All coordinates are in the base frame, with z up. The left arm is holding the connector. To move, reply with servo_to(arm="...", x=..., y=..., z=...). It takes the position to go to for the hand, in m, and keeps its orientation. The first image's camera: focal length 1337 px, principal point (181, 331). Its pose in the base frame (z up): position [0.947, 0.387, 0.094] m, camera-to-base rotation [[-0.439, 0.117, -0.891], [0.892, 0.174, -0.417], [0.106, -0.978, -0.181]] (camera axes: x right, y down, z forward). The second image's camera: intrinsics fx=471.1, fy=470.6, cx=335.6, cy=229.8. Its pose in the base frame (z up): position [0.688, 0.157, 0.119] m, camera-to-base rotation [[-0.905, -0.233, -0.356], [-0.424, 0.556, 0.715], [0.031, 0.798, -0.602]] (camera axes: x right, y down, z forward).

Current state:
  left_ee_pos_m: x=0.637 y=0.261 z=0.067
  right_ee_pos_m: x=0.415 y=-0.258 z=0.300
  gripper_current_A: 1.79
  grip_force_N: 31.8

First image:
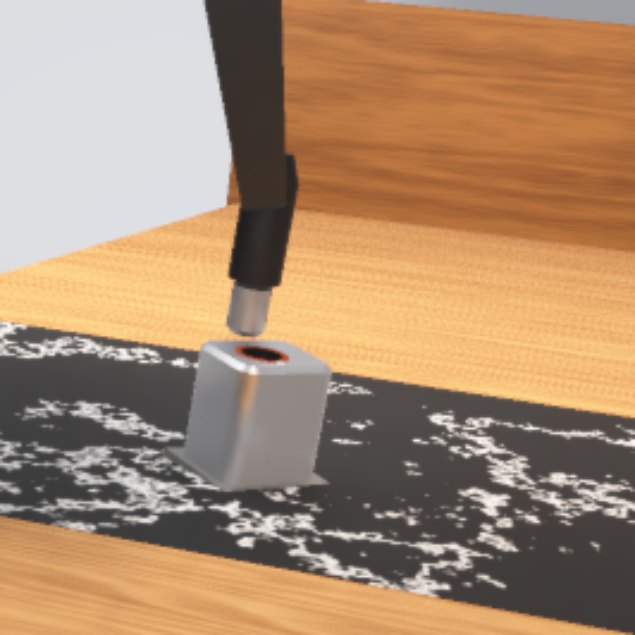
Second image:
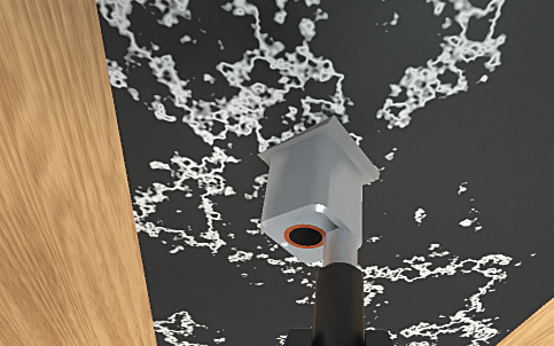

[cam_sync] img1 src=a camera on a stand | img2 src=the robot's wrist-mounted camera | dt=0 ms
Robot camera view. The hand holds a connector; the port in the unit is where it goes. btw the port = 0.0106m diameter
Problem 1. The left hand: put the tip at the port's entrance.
servo_to(arm="left", x=0.645, y=0.270, z=0.064)
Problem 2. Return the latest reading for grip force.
31.8 N
